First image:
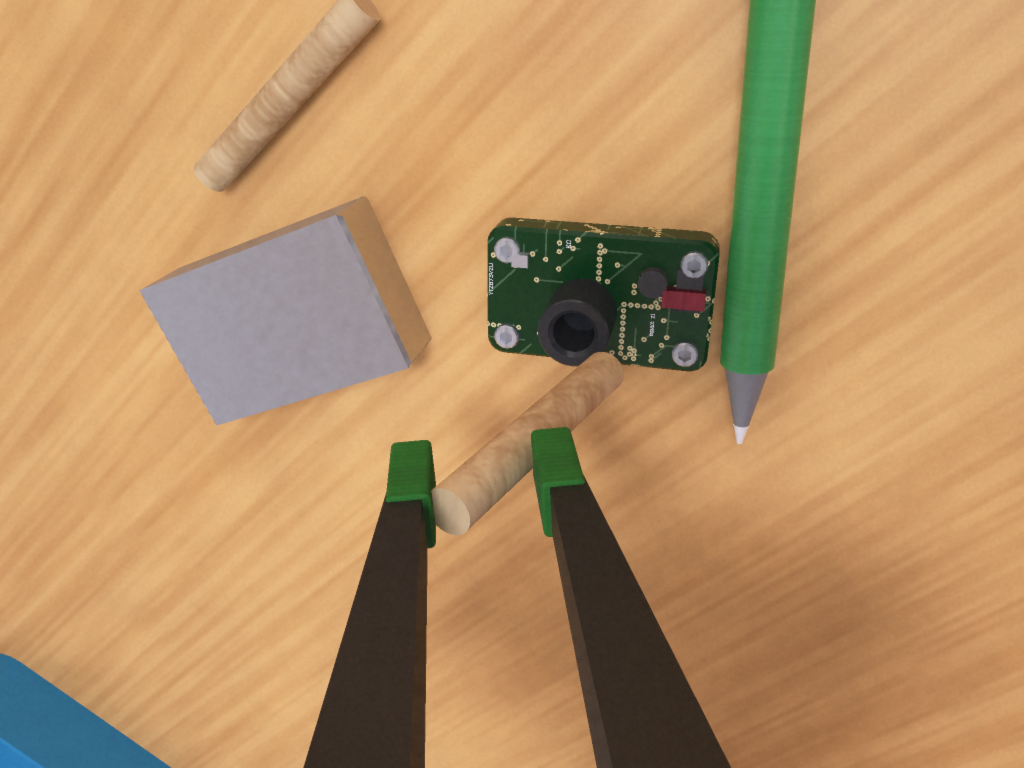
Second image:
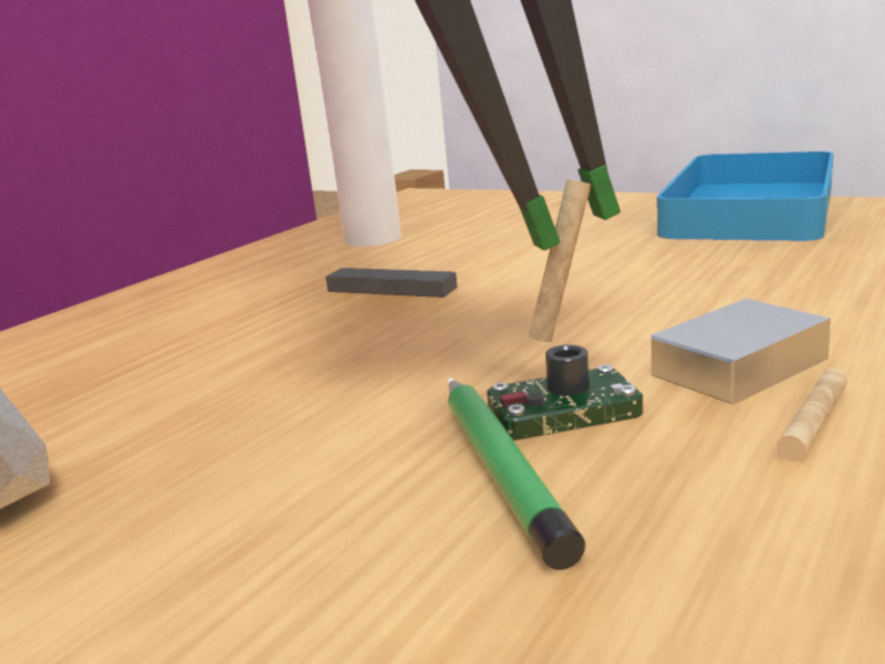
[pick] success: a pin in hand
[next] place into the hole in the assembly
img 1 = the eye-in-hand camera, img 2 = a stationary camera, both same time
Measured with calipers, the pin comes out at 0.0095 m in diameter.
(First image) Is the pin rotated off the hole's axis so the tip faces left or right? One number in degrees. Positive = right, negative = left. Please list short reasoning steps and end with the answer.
Tip at [604, 371]
50 mm back along its center line: [487, 476]
If it were straight, that would be at [567, 488]
The difference has a component of 79.5 px left
At about 5.47 px/mm, that's 79.5 / 5.47 = 14.5 mm
Its rear end leans asin(14.5 / 50) = 17° that way, so its tip points right
Answer: 17
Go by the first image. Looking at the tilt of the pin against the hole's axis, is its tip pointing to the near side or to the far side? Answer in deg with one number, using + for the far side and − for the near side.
-7
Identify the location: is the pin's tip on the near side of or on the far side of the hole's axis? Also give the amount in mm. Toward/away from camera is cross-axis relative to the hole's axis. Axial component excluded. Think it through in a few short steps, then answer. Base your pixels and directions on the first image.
The first image: tip at [604, 371], hole at [572, 334]
The second image: tip at [540, 338], hole at [566, 351]
Let g be the gap along the axis, d the offset away from the first image's camera, and s the offset to the right in the first image
s ≈ 9.9 mm
In the first image it looks 4.8 mm out along the axis: 0.42 g + 0.91 d - 0.05 s = 4.8
In the second image it looks 5.9 mm out along the axis: 0.93 g + 0.37 d - 0.02 s = 5.9
Solving: g = 5.2 mm, d = 3.4 mm
Answer: 3.4 mm to the far side
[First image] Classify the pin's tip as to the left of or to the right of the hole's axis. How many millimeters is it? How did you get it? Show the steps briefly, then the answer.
Tip at [604, 371], hole at [572, 334]
Gap along the axis ≈ 5.1 mm
Pushed straight in, it lands at [607, 361]
Its miss has a component of 42.6 px right
Scale that way ≈ 4.29 px/mm
Offset = 42.6 / 4.29 = 9.9 mm
Answer: 9.9 mm right
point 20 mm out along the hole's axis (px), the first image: [557, 370]
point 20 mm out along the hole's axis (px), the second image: [564, 303]
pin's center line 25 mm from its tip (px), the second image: [555, 277]
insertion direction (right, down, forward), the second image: [0.09, 0.94, 0.33]
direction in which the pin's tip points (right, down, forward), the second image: [-0.21, 0.95, 0.24]
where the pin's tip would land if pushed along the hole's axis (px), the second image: [540, 350]
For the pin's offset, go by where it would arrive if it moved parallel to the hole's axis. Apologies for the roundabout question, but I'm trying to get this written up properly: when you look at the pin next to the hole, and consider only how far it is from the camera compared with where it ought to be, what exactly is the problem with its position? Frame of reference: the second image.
It's too far from the camera
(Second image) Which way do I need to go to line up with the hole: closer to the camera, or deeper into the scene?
Closer to the camera.
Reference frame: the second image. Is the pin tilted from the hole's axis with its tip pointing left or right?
left
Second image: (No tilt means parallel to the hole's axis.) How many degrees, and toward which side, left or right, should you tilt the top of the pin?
17 degrees, left
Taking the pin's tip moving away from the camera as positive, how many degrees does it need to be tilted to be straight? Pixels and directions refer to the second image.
7°
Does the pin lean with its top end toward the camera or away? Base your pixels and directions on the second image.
away
